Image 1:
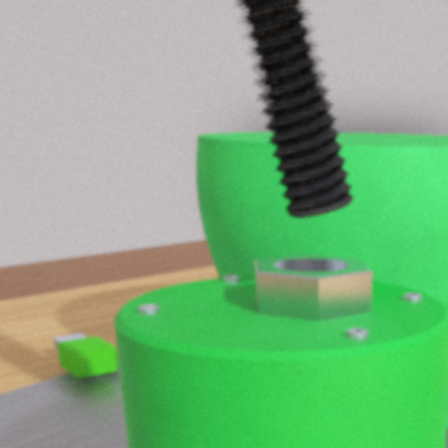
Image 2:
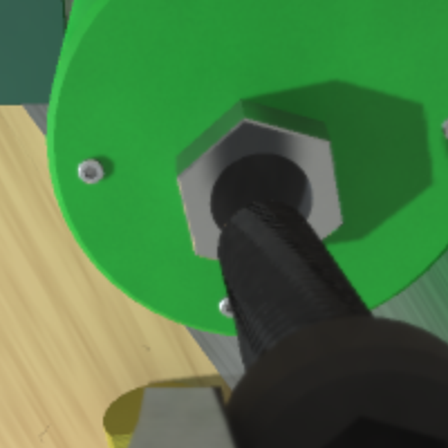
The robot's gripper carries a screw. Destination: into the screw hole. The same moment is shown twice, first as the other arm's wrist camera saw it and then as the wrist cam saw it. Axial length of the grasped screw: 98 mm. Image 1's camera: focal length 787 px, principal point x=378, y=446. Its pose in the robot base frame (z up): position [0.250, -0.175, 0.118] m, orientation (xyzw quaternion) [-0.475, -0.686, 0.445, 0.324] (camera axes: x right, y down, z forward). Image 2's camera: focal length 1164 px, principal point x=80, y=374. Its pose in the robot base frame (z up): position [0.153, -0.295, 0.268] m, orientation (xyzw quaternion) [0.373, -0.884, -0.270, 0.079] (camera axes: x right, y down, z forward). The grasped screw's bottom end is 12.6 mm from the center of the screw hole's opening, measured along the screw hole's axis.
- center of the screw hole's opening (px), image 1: x=311, y=264
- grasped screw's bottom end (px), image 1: x=321, y=208
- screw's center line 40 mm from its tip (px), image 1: x=273, y=10
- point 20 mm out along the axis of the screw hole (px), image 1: x=310, y=173
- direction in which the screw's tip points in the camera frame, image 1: [0.20, 0.85, 0.48]
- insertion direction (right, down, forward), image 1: [-0.02, 0.92, 0.39]
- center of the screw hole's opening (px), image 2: x=261, y=201
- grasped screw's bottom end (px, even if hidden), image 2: x=265, y=247
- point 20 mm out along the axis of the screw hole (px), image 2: x=270, y=254
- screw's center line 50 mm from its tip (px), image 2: x=303, y=333
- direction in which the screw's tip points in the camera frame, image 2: [0.06, -0.31, 0.95]
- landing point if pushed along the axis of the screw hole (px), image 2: x=260, y=214
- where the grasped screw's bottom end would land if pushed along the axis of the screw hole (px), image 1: x=321, y=264
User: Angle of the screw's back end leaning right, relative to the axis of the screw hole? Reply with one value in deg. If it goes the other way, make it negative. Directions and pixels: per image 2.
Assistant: 3
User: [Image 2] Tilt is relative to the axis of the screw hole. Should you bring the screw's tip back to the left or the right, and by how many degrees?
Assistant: The right, 3°
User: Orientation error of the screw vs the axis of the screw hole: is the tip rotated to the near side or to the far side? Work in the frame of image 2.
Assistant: far side
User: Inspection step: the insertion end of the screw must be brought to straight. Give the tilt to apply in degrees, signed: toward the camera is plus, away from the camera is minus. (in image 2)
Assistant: 14°
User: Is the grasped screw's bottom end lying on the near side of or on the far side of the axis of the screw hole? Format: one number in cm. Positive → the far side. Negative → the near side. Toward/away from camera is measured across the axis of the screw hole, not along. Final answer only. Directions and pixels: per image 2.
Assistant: 0.24
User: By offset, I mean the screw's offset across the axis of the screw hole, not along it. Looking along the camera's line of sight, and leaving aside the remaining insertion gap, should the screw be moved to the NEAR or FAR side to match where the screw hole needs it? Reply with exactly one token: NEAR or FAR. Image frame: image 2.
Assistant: NEAR
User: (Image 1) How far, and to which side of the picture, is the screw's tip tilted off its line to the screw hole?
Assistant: 13° to the right
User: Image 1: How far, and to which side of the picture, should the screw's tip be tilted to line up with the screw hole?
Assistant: 13° to the left
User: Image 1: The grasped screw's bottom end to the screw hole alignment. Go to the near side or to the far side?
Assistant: near side
